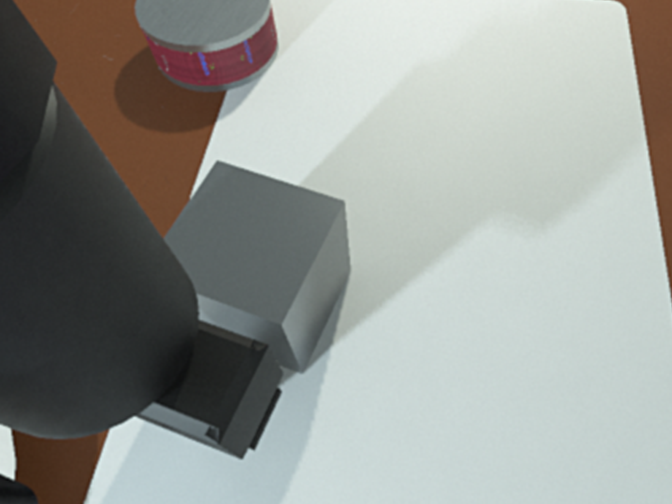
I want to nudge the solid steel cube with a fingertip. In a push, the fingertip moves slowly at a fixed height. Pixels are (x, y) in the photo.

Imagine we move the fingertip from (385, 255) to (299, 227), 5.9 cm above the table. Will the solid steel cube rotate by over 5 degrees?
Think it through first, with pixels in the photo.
In the photo, it goes mostly left.
The center of mass is at (261, 271). Projected to the push's height, it's at (249, 241).
The push's line passes above the center of mass.
Pushing left, above the center of mass, turns it counterclockwise.
Answer: Yes.
